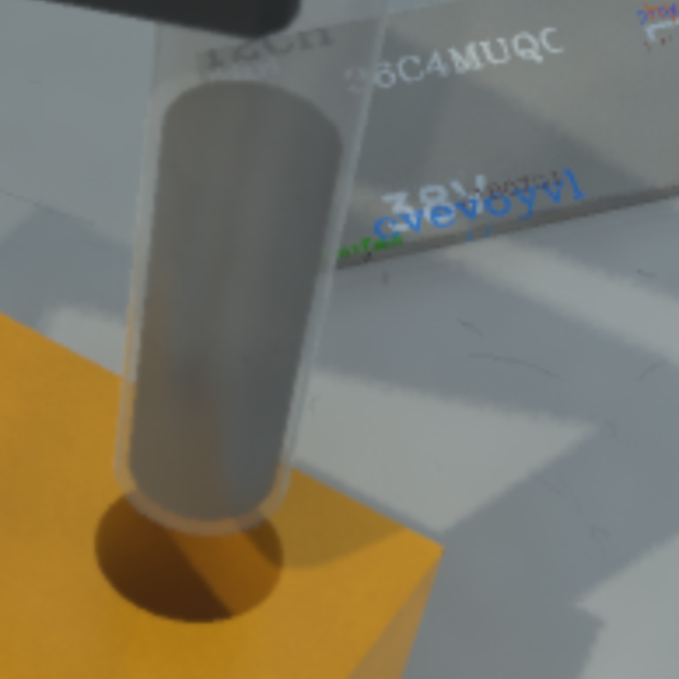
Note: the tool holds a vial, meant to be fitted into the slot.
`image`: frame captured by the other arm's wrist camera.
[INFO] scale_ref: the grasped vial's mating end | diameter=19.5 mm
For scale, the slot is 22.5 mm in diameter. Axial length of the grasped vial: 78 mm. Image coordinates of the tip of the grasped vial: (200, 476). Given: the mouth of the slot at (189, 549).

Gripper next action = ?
It's lined up and straight, so slide it straight in.
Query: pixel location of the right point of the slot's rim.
(283, 565)
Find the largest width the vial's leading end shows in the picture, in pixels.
157 px
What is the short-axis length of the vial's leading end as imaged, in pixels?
112 px
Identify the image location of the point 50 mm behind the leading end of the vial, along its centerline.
(263, 66)
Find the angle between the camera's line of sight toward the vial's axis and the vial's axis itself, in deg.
45°
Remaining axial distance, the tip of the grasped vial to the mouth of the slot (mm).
11.9 mm
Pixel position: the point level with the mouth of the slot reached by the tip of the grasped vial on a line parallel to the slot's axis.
(189, 549)
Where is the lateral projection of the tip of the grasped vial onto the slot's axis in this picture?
(200, 476)
